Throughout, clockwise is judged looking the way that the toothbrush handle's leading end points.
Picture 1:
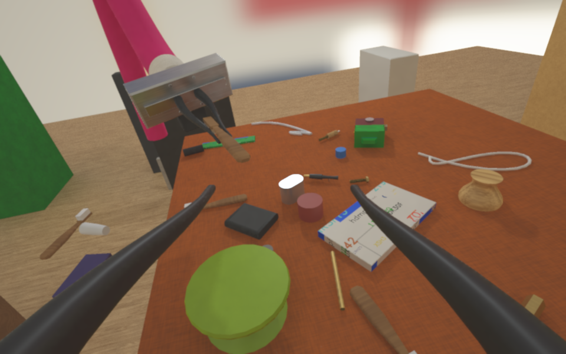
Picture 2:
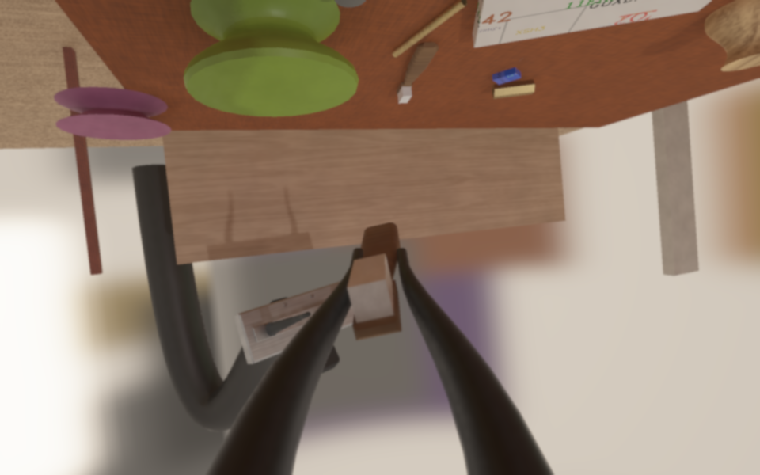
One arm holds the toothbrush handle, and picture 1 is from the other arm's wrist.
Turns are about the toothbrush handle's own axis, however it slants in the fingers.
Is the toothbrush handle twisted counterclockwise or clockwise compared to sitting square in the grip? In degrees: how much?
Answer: Counterclockwise, 13.0°

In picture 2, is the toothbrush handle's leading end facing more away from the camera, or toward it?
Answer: Away

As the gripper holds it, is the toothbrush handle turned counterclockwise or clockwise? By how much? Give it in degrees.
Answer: Counterclockwise, 13.0°
